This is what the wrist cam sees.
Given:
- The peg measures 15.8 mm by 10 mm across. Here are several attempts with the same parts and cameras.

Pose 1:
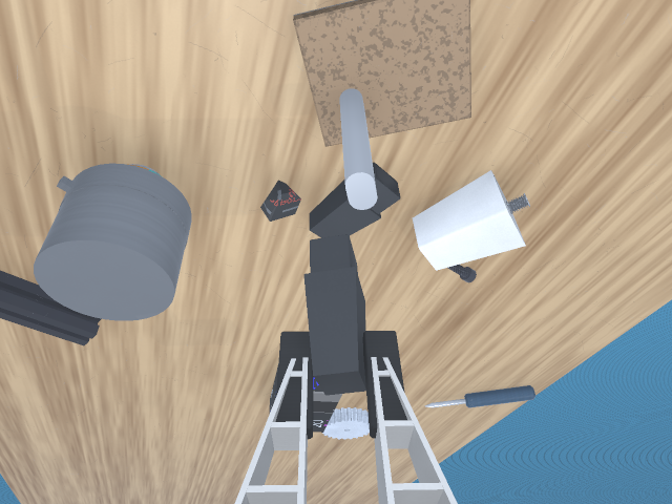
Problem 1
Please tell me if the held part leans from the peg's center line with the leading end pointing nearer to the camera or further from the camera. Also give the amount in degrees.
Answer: 11.5° nearer
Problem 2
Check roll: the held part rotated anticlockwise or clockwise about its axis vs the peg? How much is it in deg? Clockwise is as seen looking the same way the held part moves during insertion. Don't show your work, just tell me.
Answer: 0.7° clockwise
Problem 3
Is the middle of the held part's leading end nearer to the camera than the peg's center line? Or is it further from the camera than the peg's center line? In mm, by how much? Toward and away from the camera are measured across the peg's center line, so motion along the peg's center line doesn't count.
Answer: 21.3 mm further
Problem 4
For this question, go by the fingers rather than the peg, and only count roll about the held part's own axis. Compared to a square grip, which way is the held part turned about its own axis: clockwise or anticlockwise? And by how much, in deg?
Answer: 12.0° anticlockwise
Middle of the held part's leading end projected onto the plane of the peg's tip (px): (333, 240)

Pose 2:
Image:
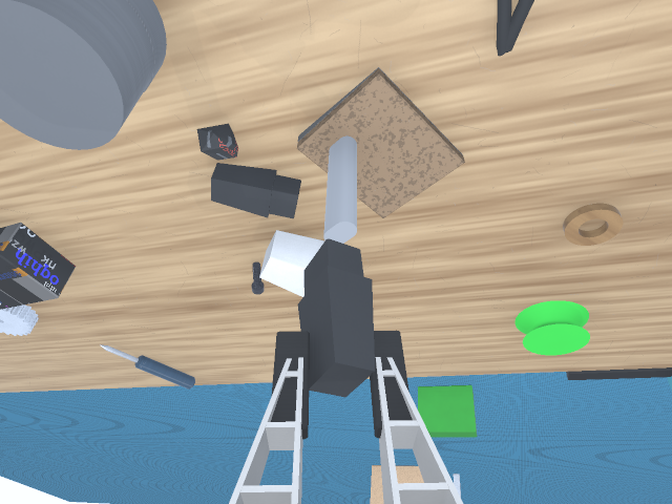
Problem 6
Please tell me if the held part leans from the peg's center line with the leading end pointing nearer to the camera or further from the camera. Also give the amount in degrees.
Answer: 0.7° nearer
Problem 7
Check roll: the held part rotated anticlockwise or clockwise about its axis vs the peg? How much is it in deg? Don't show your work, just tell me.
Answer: 16.4° anticlockwise
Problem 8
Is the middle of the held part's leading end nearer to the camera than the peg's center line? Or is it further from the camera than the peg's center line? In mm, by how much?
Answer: 9.9 mm nearer
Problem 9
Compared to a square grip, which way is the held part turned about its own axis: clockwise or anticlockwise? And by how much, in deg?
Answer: 27.2° clockwise
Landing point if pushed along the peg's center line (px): (333, 215)

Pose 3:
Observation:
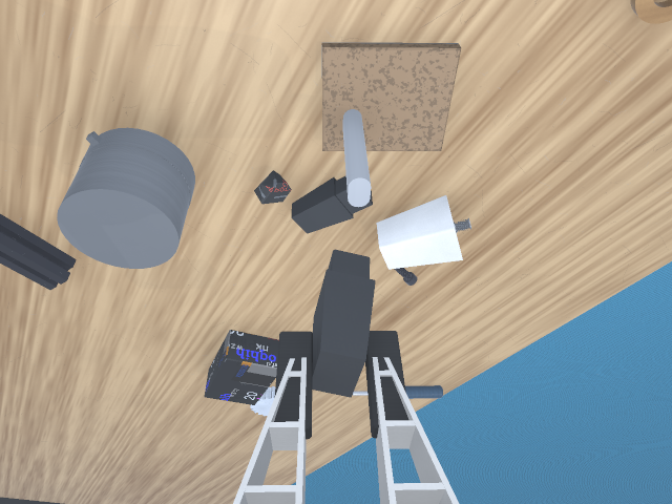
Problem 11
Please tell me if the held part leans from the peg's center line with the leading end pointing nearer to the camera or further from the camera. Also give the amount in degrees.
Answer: 7.8° further
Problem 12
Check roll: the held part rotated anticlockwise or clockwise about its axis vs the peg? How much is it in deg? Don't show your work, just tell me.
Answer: 11.4° clockwise
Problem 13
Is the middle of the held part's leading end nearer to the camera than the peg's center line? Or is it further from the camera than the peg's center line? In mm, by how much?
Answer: 3.8 mm further
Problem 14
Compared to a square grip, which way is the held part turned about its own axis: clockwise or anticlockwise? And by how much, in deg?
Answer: 11.8° clockwise
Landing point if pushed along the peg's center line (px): (341, 201)

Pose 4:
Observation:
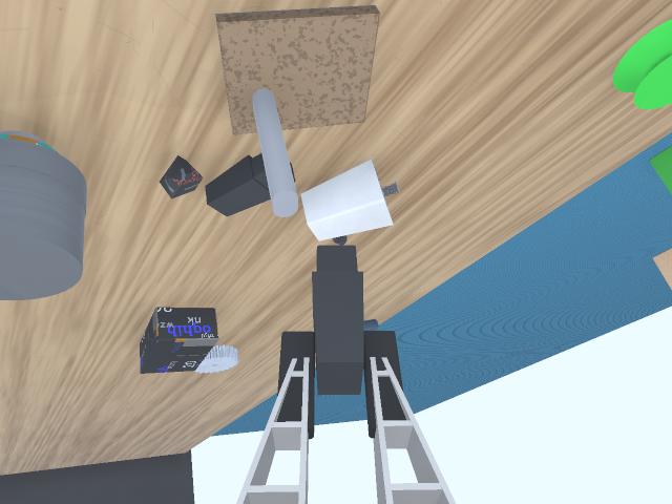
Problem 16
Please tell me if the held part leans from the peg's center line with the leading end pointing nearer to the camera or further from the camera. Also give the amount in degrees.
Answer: 13.3° further
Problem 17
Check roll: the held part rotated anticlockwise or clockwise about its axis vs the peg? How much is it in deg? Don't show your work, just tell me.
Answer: 1.4° anticlockwise
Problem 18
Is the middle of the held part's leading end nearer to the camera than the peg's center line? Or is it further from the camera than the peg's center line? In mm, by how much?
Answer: 6.4 mm further
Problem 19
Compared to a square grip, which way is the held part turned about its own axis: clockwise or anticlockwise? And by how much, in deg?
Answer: 0.0°
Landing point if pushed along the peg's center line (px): (320, 206)

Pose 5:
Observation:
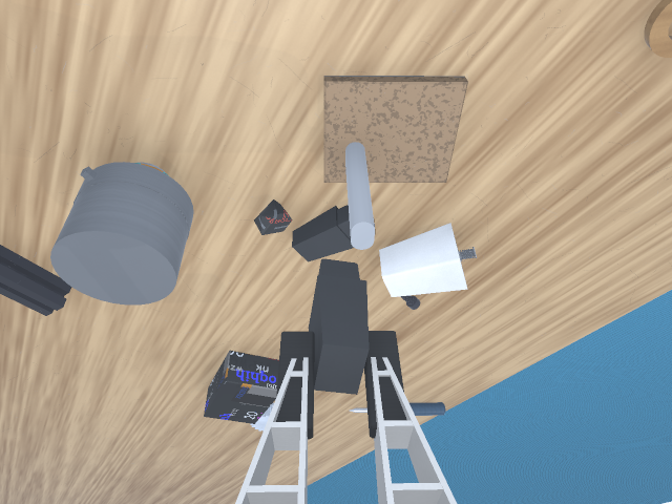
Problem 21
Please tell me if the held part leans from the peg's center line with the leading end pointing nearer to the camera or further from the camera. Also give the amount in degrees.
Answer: 15.5° further
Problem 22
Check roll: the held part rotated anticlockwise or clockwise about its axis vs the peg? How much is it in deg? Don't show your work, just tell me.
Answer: 9.1° clockwise
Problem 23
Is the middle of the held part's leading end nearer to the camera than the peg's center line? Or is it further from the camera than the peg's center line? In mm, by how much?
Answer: 1.2 mm nearer
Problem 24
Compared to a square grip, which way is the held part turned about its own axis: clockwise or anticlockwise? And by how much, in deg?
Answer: 9.1° clockwise
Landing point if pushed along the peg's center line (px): (334, 235)

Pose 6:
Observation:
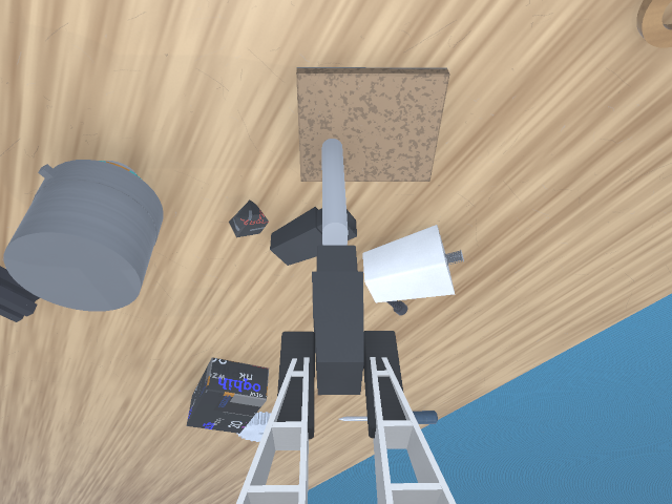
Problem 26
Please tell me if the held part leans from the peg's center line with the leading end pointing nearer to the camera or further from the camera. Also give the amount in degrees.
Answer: 0.0°
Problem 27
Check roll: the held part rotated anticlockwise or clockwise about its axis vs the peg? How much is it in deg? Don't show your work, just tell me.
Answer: 0.0°
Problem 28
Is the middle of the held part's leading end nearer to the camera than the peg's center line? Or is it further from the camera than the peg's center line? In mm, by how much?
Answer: 0.0 mm
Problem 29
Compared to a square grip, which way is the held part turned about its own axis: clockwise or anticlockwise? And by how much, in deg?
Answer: 0.0°
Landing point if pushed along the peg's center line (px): (335, 237)
